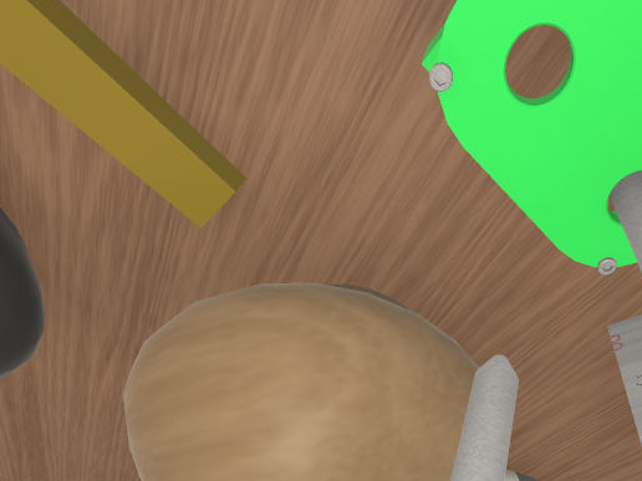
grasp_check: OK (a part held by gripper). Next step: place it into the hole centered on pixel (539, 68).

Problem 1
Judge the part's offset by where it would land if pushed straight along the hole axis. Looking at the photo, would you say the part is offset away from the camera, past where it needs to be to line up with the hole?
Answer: Yes

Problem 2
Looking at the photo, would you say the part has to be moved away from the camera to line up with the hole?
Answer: No

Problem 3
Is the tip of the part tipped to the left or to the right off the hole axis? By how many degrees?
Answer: right, 9.3°

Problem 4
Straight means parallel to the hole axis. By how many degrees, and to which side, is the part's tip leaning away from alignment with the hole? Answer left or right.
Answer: 9.3 degrees, right

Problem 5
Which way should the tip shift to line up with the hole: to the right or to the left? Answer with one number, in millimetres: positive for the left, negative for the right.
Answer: -13

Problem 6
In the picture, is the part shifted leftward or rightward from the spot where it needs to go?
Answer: It's shifted leftward.

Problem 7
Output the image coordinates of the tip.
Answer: (500, 360)

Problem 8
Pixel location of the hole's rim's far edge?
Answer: (541, 105)

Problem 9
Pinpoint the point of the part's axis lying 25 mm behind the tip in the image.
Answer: (480, 463)

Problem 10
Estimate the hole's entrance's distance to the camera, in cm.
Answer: 9.6 cm

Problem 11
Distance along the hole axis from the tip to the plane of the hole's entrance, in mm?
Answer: Hard to tell when looking along the axis: roughly 21 to 32 mm. A look from the side would help.

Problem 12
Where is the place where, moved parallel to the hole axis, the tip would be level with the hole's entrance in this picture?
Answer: (497, 283)
